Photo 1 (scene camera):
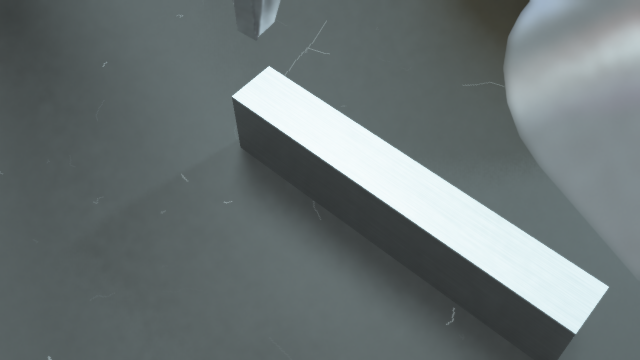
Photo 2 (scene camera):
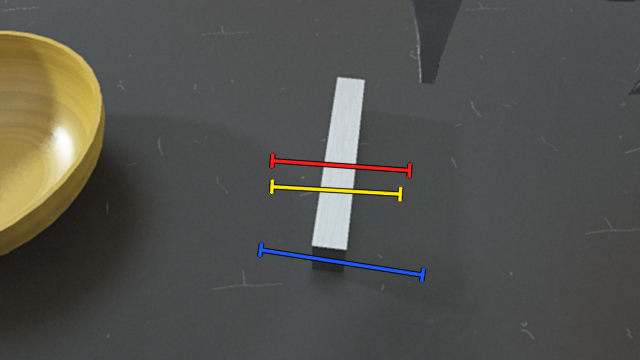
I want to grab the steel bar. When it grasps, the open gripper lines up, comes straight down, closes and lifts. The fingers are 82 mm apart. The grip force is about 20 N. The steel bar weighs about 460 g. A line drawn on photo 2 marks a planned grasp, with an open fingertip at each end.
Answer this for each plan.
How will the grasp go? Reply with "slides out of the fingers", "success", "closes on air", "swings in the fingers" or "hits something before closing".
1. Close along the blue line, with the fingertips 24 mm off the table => closes on air
